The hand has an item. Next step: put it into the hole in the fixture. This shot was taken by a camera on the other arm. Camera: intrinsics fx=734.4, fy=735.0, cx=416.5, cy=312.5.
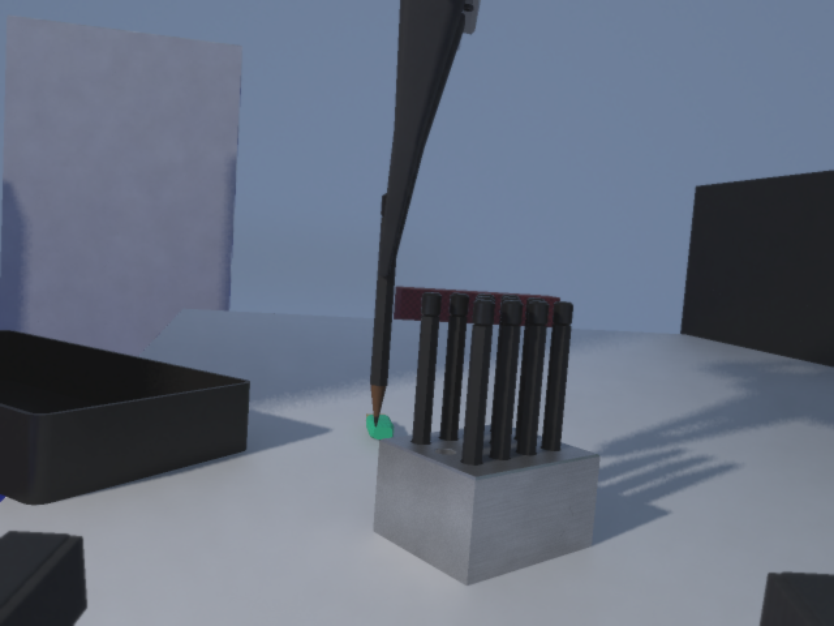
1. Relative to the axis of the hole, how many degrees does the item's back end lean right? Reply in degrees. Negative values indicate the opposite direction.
0
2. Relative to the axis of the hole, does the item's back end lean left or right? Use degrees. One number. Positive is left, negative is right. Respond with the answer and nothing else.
0
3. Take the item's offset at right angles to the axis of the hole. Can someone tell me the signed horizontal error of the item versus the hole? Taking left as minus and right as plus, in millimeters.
-27.1 mm
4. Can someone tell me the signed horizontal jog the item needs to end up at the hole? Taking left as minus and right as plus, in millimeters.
+27.1 mm
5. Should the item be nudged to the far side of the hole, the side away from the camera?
No
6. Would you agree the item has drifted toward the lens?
No
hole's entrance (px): (445, 451)
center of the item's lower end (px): (375, 426)
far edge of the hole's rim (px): (444, 448)
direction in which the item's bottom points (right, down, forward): [-0.07, 0.99, 0.08]
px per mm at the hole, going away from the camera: 0.7
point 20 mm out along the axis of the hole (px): (449, 398)
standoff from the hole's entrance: 3.6 mm
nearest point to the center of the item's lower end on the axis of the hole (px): (446, 441)
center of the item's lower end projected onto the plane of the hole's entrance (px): (375, 435)
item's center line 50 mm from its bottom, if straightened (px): (384, 299)
